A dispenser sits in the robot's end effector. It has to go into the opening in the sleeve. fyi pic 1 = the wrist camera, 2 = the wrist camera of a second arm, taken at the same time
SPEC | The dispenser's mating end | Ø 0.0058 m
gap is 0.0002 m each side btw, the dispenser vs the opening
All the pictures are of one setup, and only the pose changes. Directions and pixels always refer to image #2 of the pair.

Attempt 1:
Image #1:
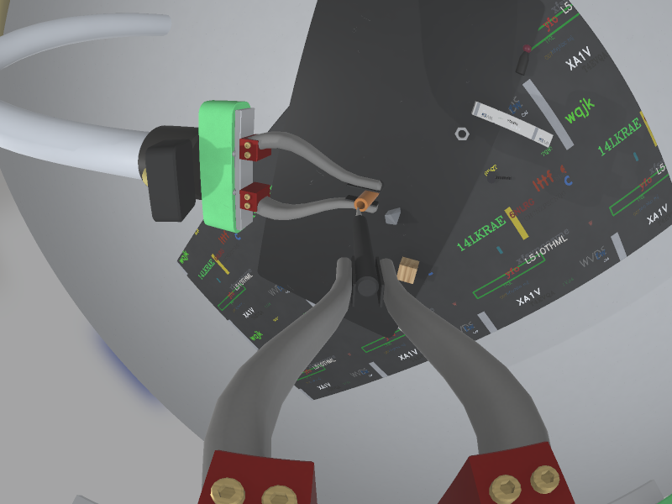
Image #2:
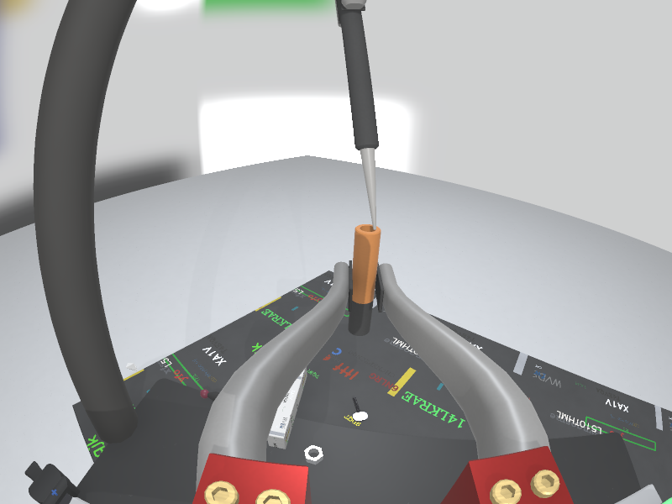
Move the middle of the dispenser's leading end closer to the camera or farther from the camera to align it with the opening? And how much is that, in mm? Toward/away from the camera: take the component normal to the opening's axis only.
1.3 mm farther
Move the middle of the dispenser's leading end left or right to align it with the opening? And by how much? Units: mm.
2.6 mm left
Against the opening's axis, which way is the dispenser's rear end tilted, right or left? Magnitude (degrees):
10° left

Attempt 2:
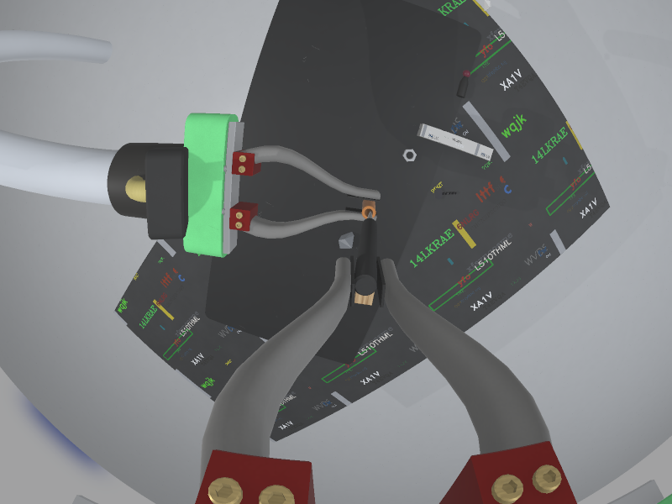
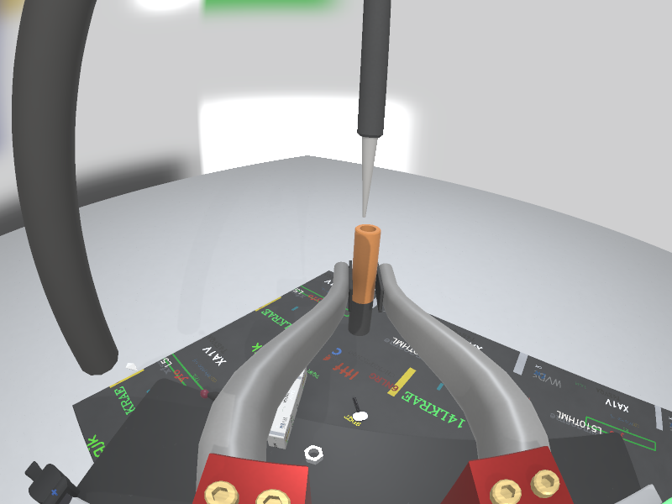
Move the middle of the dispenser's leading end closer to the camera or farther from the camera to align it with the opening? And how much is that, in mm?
0.7 mm closer
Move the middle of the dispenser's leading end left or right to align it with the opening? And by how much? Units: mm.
1.9 mm right
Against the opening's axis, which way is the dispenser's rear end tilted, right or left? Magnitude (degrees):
0°
